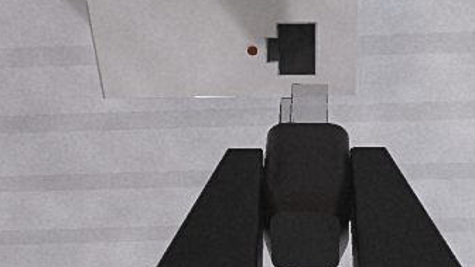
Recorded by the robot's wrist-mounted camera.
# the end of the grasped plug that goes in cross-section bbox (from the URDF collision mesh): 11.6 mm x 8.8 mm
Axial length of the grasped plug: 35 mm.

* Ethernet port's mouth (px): x=296, y=49
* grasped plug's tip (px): x=310, y=107
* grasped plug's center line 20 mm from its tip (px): x=307, y=179
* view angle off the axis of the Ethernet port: 35.9 degrees
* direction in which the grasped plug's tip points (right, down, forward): [0.04, -0.59, 0.80]
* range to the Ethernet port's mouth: 17.6 cm
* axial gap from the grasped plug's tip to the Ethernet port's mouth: 10.9 mm
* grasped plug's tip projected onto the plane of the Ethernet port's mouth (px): x=309, y=72
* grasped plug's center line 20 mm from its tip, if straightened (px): x=311, y=181
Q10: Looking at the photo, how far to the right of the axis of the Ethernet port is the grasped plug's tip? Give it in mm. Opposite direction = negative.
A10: +2.5
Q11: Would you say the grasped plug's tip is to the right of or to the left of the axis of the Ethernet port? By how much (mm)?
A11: 2.5 mm right
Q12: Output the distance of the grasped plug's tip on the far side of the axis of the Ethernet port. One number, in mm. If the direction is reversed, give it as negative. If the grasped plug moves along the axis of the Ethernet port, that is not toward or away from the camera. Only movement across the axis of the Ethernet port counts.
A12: +5.7
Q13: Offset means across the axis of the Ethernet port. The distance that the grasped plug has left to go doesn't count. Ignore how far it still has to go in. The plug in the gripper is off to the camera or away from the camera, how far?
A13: Away from the camera, 5.7 mm.
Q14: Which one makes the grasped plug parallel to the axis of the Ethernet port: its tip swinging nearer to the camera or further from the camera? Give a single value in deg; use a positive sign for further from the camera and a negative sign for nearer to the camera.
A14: -1.5
